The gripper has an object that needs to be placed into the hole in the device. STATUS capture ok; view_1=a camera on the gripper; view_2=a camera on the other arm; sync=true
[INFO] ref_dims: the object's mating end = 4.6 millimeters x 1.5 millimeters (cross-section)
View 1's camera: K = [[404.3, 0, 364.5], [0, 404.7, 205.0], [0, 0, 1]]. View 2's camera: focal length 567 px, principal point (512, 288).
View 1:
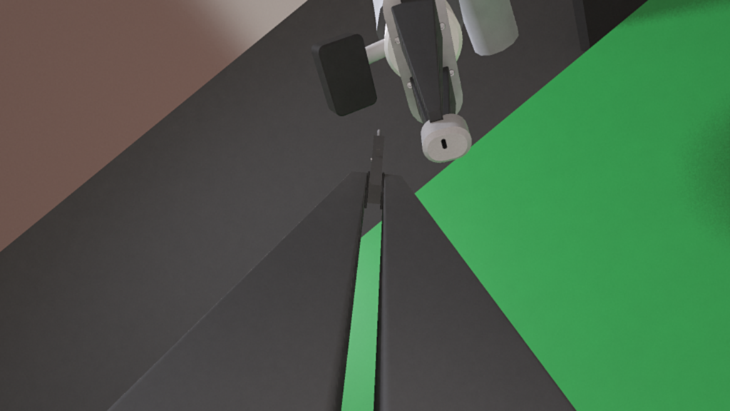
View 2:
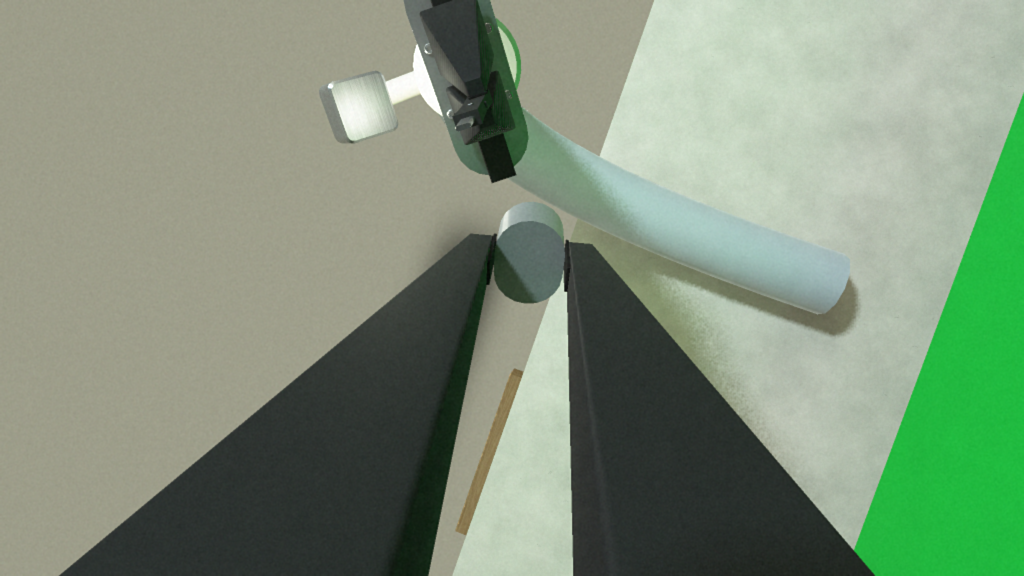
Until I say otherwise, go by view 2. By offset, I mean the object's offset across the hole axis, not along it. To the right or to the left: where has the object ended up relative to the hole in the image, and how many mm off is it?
To the left, 23.3 mm
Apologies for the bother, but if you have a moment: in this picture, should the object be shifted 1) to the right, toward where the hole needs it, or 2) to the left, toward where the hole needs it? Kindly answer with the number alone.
1
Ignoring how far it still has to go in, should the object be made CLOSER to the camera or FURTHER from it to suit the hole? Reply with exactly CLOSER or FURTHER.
FURTHER
